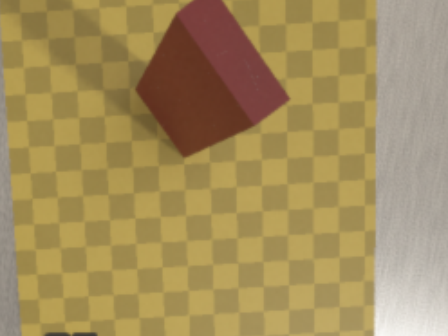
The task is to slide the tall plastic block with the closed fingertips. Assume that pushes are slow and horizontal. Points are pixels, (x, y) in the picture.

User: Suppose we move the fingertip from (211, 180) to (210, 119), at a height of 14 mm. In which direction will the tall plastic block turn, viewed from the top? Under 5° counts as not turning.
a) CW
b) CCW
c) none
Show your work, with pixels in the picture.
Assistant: In the picture, it goes mostly up.
The center of mass is at (194, 93). Projected to the push's height, it's at (176, 110).
The push's line passes right of the center of mass.
Pushing up, right of the center of mass, turns it counterclockwise.
Answer: b
